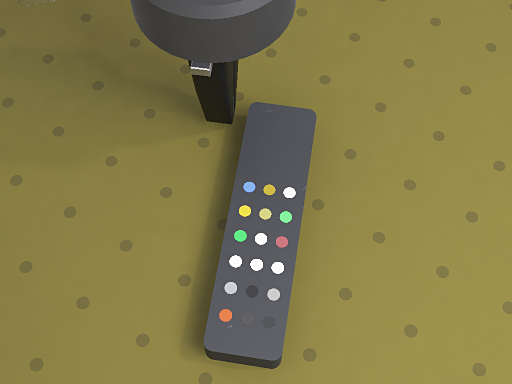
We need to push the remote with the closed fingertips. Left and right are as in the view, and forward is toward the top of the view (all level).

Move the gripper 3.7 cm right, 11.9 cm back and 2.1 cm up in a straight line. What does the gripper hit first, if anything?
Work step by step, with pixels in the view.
Path of the gripper's tip: [221, 113] to [282, 276]
Height above the table: 0.5 cm to 2.6 cm
After 2.2 cm, a finger hits the remote at [241, 145].
Answer: The remote
